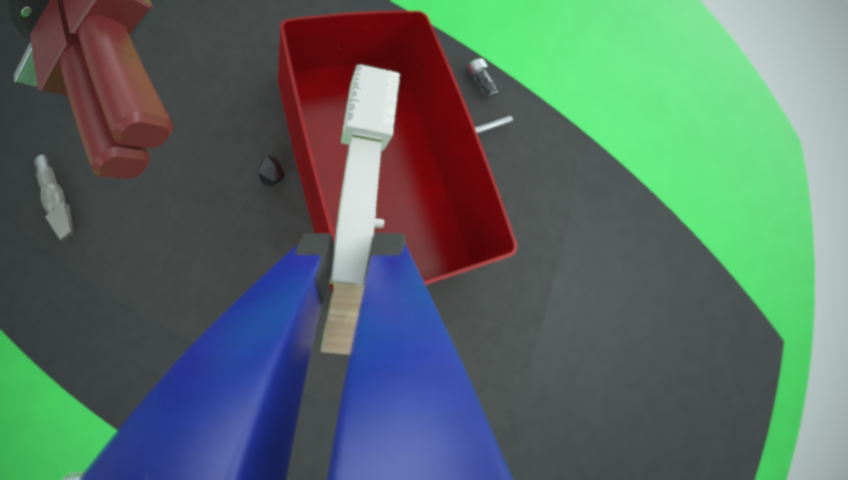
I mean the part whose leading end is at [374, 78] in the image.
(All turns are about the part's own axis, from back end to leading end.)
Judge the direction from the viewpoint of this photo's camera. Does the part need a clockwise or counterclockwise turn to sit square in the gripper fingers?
counterclockwise
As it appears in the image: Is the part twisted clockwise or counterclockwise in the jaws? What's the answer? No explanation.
clockwise
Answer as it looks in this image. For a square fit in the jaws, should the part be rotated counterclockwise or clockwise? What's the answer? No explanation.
counterclockwise
